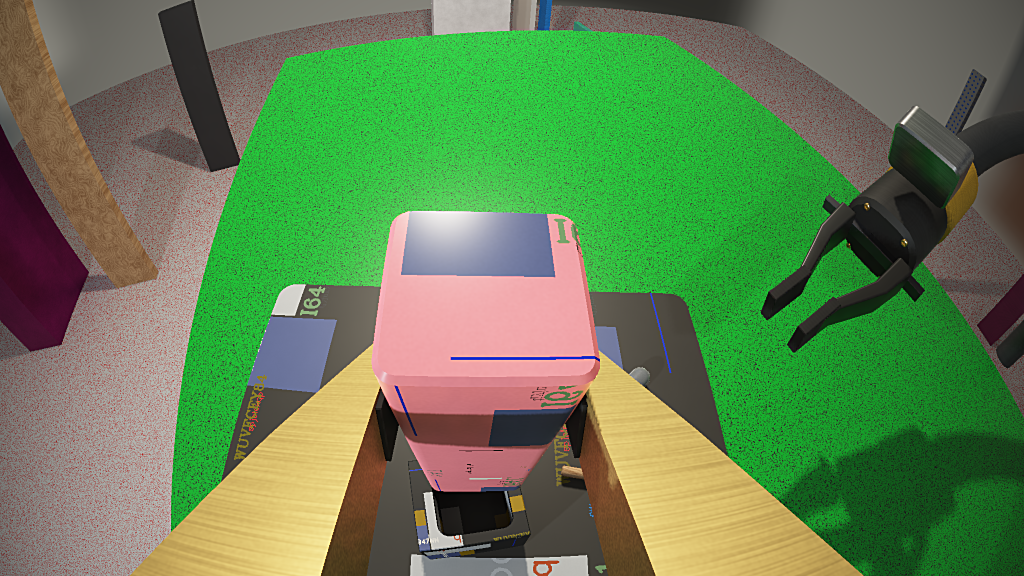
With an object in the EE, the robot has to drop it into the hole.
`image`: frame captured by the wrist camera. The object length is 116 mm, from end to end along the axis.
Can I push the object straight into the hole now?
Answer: No. Swing the object's rear end 2 degrees to the left and 6 degrees toward the top of the picture, pivoting on its leading end. Twist it 8 degrees anticlockwise, as seen from its rear end. Move the object 4.1 mm to the left and 4.2 mm toward the bottom of the picture. Then slide it straight in.
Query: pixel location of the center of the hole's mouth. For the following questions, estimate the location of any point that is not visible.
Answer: [470, 496]
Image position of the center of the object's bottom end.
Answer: [475, 448]
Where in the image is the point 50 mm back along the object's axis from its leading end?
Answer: [477, 409]
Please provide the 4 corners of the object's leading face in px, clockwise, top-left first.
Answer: [434, 408], [515, 408], [519, 487], [433, 488]
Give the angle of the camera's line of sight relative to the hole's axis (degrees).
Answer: 13 degrees
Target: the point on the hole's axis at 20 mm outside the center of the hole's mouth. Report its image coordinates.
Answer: [469, 488]
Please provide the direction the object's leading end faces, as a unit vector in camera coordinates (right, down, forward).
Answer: [-0.09, 0.57, 0.82]
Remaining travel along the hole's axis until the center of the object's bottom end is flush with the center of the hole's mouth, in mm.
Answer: Unclear from nearly end-on: about 68 to 94 mm. A side view would help.
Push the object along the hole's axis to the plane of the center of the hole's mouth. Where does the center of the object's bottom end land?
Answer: [478, 490]
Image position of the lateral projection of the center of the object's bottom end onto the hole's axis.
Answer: [465, 457]
